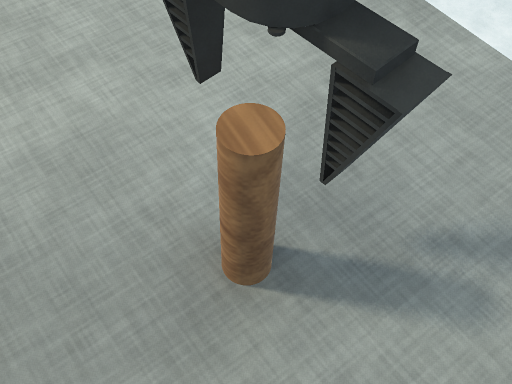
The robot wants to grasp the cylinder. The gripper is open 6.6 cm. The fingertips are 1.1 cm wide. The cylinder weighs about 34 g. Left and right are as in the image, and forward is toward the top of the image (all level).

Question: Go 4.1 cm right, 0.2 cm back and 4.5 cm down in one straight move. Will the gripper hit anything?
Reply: No.
